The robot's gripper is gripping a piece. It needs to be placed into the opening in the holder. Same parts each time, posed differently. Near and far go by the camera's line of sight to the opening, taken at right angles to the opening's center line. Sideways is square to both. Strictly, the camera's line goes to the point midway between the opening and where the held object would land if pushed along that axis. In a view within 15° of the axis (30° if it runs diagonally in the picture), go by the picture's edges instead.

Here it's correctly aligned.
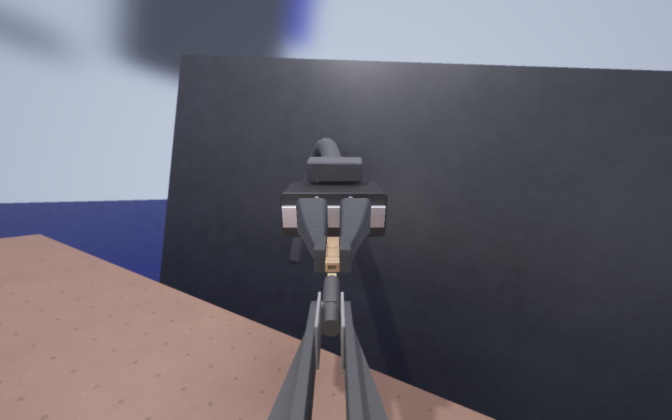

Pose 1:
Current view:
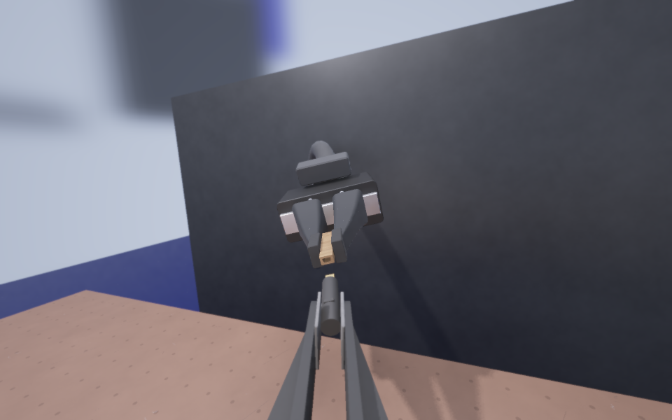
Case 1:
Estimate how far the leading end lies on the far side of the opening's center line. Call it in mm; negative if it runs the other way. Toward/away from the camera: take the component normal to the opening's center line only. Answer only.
+1
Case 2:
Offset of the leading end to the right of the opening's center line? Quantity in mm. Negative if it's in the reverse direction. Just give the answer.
+3
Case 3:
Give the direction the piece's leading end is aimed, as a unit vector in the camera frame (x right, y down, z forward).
[-0.03, -0.26, 0.96]

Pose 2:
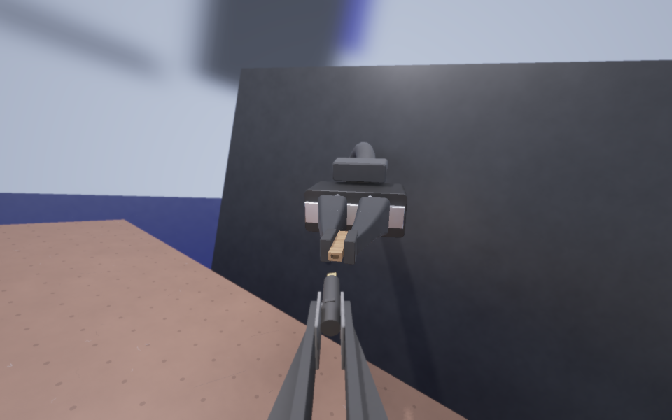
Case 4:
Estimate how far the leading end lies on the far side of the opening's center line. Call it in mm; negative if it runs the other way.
+1
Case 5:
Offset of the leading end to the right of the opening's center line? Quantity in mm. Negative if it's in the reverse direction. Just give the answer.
+3
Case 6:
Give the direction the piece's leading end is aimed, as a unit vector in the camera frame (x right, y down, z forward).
[0.00, -0.30, 0.96]

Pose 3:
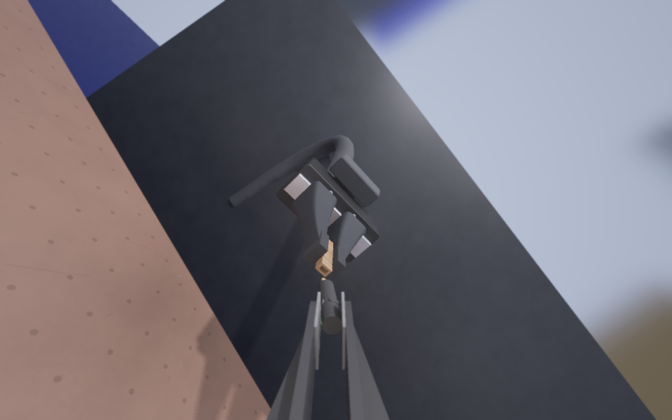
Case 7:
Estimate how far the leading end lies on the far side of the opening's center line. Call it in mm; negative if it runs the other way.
+1
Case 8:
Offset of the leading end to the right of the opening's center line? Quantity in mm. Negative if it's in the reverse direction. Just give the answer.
+2
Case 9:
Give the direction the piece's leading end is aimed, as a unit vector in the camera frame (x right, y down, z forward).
[-0.12, -0.18, 0.98]

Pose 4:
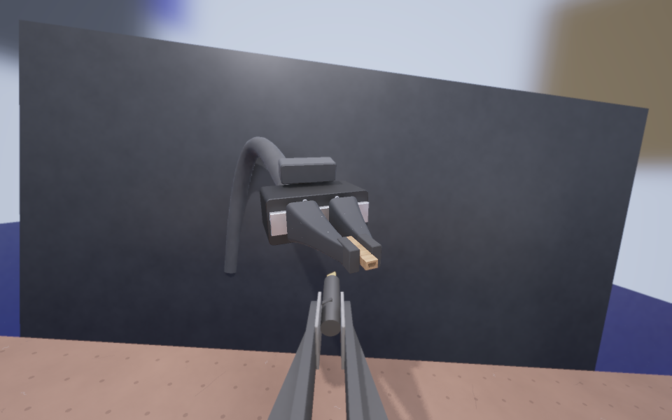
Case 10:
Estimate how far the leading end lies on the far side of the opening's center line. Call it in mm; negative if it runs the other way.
-20
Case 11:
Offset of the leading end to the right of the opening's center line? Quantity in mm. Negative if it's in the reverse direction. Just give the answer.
-23
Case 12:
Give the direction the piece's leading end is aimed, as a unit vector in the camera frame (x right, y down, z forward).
[0.00, -0.30, 0.96]

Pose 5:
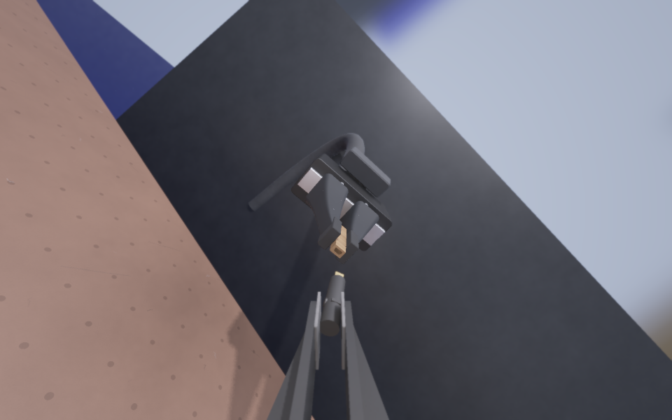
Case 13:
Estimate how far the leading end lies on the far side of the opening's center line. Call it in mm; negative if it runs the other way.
+4
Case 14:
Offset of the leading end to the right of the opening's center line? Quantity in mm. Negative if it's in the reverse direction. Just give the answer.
+2
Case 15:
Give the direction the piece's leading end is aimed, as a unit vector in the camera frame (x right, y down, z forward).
[0.11, -0.31, 0.95]
